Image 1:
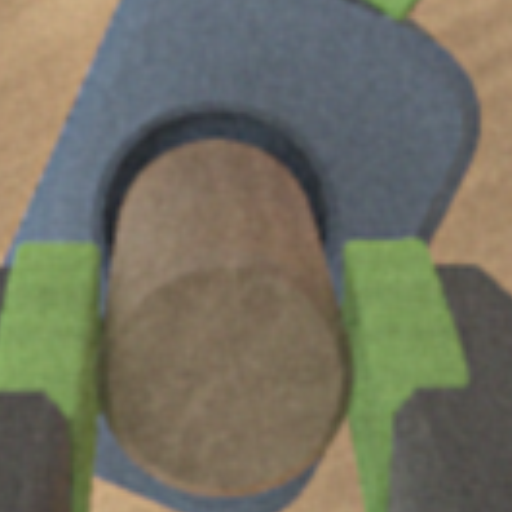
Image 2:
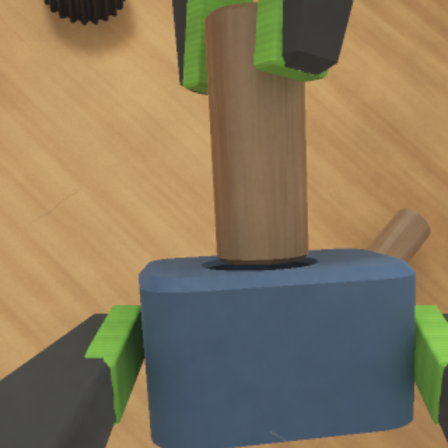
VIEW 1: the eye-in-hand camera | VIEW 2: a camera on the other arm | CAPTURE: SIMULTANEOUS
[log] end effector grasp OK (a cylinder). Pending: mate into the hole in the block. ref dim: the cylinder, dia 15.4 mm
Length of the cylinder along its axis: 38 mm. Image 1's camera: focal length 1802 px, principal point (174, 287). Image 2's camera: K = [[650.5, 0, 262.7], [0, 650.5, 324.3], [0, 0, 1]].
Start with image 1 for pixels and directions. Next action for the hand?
It's lined up and straight, so guide it straight in.
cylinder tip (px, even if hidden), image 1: (215, 234)
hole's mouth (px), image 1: (215, 224)
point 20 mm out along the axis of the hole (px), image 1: (219, 288)
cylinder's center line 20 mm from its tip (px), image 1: (219, 300)
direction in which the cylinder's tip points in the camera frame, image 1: [0.01, -0.25, 0.97]
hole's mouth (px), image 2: (259, 262)
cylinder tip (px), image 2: (263, 259)
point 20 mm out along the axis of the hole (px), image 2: (255, 138)
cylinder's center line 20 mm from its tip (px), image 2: (258, 135)
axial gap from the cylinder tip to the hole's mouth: 0.5 mm
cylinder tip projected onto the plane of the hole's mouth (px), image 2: (263, 262)
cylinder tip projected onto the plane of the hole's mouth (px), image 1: (215, 232)
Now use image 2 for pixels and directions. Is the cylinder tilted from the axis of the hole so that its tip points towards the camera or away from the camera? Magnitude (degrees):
0 deg
